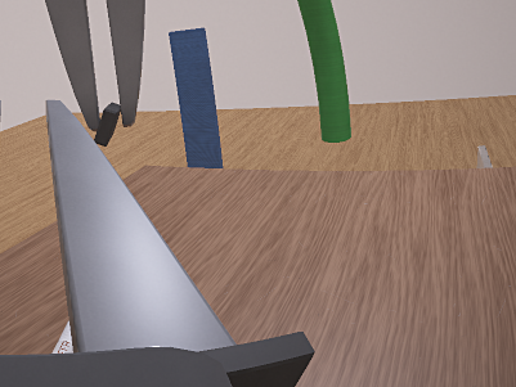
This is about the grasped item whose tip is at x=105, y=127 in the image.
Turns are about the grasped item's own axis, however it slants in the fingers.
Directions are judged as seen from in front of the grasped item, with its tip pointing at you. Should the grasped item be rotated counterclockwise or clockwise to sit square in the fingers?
counterclockwise
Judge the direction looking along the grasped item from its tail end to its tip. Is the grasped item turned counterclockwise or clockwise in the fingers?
counterclockwise
